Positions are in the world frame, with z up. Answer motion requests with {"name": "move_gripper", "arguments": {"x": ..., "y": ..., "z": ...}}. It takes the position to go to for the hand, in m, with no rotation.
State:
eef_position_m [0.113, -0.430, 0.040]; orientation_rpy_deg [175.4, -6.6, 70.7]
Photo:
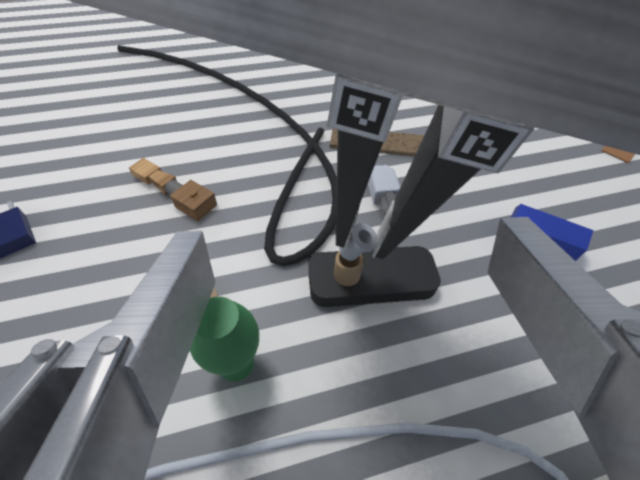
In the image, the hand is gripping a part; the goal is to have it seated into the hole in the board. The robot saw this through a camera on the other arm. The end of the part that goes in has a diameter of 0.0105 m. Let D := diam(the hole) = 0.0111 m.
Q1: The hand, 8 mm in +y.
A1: {"name": "move_gripper", "arguments": {"x": 0.113, "y": -0.422, "z": 0.040}}
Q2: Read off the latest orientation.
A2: [175.4, -6.6, 70.7]
